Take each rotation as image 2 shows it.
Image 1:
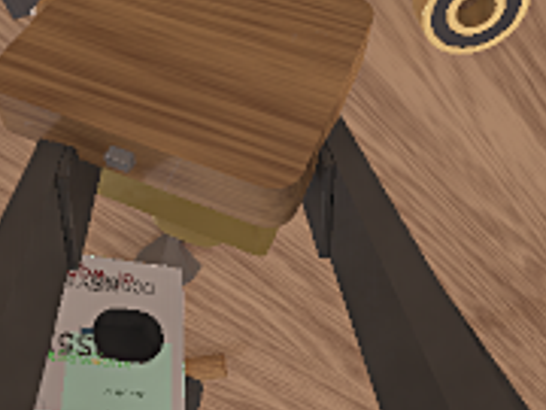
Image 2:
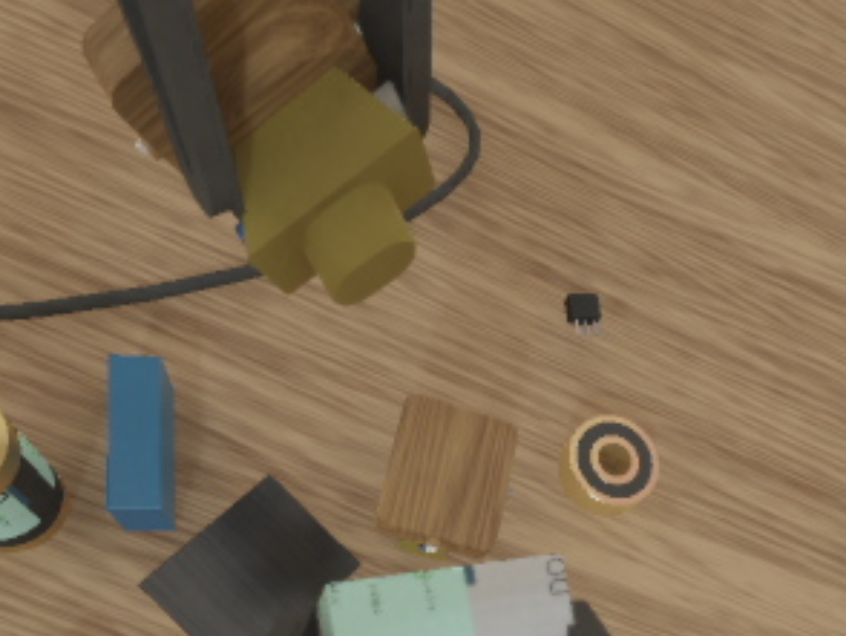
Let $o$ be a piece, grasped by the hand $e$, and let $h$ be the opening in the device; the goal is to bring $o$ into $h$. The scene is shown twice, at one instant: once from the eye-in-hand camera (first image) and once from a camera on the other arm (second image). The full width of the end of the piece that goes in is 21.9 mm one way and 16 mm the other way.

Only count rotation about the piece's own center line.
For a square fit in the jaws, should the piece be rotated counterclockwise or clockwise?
clockwise
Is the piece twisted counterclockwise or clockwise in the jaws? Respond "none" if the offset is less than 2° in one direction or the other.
counterclockwise
